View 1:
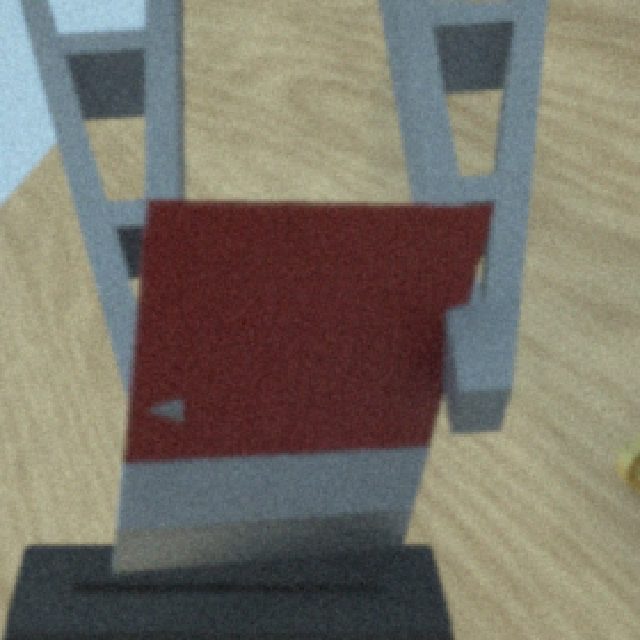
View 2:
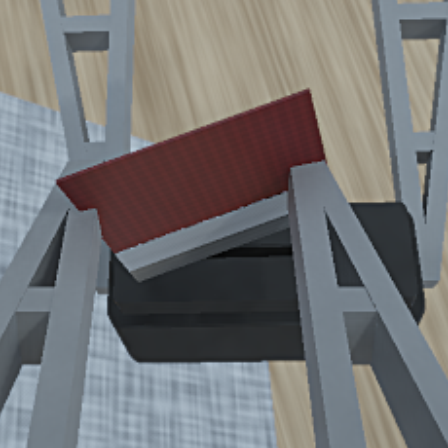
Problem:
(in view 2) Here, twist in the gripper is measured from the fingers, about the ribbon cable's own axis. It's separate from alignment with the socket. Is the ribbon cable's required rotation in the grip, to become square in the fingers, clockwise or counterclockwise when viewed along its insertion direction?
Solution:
Clockwise

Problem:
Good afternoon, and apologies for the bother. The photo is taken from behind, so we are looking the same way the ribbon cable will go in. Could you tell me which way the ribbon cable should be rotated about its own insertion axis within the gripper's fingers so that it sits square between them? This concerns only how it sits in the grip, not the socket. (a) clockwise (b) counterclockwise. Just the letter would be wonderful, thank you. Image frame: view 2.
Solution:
a

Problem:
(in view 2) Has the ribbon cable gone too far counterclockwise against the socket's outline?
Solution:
Yes

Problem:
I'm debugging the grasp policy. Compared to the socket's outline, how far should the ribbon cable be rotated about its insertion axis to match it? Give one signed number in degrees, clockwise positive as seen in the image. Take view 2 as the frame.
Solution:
16°

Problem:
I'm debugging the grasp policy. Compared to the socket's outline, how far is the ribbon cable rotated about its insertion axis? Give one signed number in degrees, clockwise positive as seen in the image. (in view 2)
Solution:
-16°

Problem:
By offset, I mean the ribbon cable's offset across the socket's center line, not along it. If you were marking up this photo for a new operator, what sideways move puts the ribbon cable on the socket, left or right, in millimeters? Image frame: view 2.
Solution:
Right, 2.8 mm

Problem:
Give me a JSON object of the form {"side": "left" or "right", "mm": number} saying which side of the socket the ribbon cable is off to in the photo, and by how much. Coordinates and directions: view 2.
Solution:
{"side": "left", "mm": 2.8}

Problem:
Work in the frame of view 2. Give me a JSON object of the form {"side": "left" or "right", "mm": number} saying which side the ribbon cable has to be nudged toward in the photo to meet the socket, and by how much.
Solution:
{"side": "right", "mm": 2.8}

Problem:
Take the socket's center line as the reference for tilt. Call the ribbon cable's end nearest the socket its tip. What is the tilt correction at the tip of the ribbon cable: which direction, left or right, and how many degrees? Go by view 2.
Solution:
Left, 7°
